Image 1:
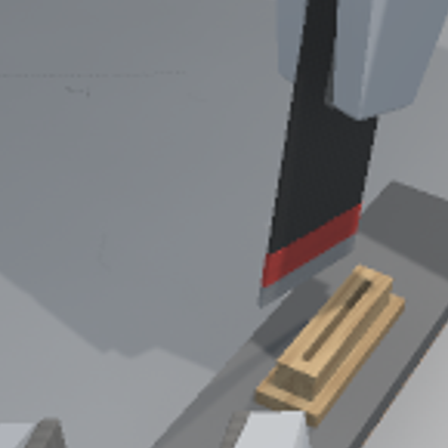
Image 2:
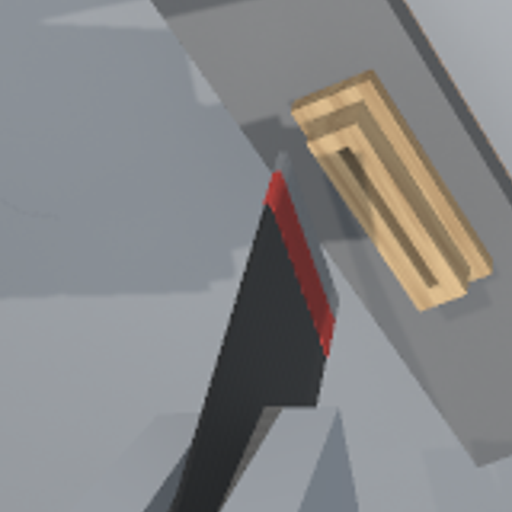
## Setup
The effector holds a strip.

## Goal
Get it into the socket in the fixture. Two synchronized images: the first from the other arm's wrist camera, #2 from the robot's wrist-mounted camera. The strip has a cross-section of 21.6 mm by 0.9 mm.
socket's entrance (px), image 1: [338, 317]
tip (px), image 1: [307, 277]
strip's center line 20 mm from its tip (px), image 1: [325, 175]
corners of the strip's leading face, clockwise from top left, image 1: [257, 305], [348, 248], [352, 251], [261, 308]
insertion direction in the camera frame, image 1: [-0.16, 0.88, 0.45]
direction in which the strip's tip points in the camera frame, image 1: [-0.20, 0.87, 0.46]
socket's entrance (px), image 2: [389, 221]
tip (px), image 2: [310, 228]
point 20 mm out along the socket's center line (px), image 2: [363, 340]
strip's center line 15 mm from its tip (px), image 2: [289, 313]
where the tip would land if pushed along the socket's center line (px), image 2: [313, 219]
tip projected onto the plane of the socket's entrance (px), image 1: [306, 285]
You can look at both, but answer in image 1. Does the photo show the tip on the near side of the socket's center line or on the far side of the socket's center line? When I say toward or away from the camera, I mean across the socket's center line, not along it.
far side
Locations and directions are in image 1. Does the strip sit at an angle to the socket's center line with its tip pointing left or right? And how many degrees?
2.8° left
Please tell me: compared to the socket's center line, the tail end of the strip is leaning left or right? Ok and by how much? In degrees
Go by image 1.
2.8° right
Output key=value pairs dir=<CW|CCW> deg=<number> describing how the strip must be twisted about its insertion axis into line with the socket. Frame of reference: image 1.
dir=CCW deg=13.8
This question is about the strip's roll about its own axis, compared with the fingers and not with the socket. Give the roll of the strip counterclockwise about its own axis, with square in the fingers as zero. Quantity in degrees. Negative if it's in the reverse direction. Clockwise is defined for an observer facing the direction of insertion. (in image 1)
5.2
